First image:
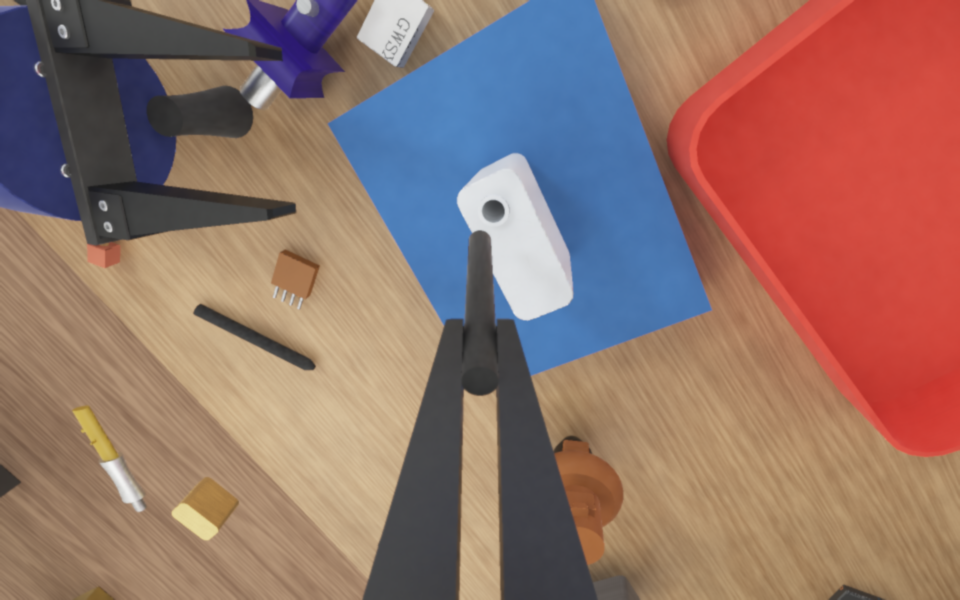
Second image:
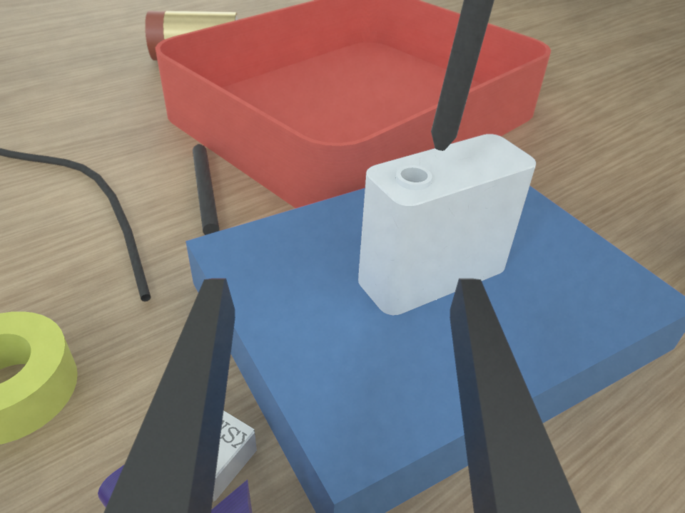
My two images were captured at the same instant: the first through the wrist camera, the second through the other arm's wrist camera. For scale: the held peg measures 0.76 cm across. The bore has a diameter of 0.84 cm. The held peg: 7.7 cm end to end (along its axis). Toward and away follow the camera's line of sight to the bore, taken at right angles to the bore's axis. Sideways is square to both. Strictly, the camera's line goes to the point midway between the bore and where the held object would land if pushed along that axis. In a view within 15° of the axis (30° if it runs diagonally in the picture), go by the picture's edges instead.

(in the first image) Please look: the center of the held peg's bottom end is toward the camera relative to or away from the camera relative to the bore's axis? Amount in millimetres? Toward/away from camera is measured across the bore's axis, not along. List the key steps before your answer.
The first image: tip at (480, 235), bore at (493, 211)
The second image: tip at (439, 148), bore at (414, 174)
Let g be the gap along the axis, d the offset away from the first image's camera, and s the offset to the right in the first image
s ≈ -0.3 mm
In the first image it looks 9.2 mm out along the axis: 0.25 g + 0.97 d = 9.2
In the second image it looks 8.5 mm out along the axis: 0.85 g - 0.13 d + 0.52 s = 8.5
Solving: g = 11.2 mm, d = 6.6 mm
Answer: Away, 6.6 mm

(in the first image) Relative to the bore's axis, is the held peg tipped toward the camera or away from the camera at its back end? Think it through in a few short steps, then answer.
Tip at (480, 235)
50 mm back along its center line: (480, 312)
If it were straight, that would be at (452, 289)
The difference has a component of 9.0 px away from the camera
At about 3.64 px/mm, that's 9.0 / 3.64 = 2.5 mm
Its back end leans asin(2.5 / 50) = 3° that way, so its tip points toward the camera
Answer: Away

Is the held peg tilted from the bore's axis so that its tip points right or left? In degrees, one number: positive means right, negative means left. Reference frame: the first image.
-10
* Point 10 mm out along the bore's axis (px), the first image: (490, 217)
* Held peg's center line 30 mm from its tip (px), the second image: (467, 44)
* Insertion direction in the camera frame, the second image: [-0.04, 0.75, 0.65]
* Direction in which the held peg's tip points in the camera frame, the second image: [-0.15, 0.83, 0.53]
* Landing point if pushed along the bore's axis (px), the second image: (434, 180)
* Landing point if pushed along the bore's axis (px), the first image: (484, 227)

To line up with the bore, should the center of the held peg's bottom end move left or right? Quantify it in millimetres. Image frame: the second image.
Left, 6.4 mm

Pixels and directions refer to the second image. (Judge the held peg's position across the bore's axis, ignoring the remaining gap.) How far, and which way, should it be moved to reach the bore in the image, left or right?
6.4 mm left
